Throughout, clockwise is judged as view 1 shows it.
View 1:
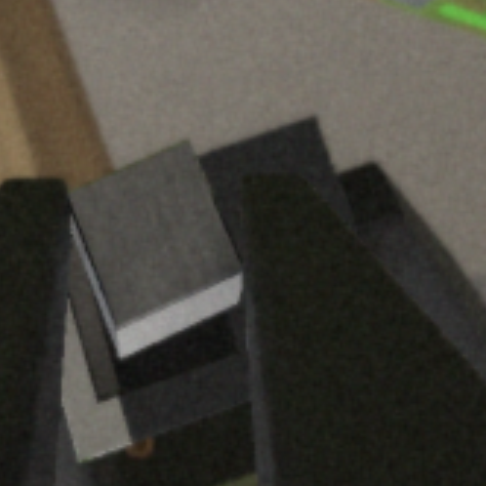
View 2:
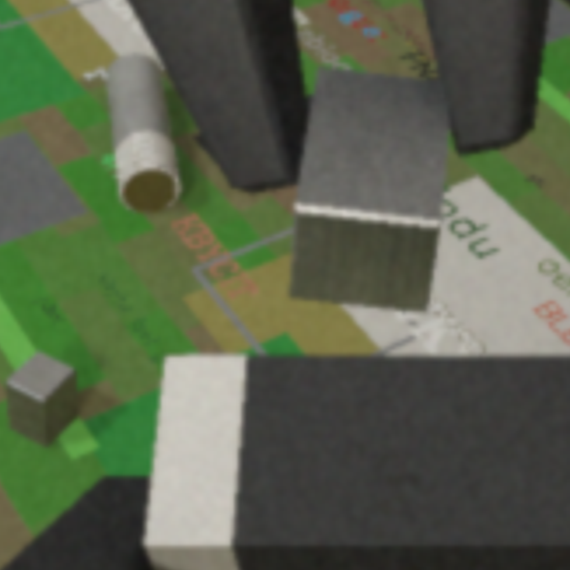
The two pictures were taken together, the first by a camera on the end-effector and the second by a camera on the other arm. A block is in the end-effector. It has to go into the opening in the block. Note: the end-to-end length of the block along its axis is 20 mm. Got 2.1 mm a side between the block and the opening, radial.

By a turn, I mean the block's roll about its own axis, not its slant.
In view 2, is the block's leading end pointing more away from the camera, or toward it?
toward

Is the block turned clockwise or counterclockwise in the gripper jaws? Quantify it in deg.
counterclockwise, 22.8°
